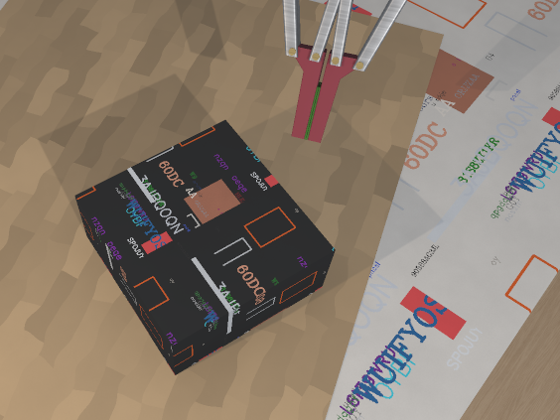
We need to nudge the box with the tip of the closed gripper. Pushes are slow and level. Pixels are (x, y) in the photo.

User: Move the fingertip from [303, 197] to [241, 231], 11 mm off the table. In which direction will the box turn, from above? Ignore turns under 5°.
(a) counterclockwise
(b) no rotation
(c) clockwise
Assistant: b
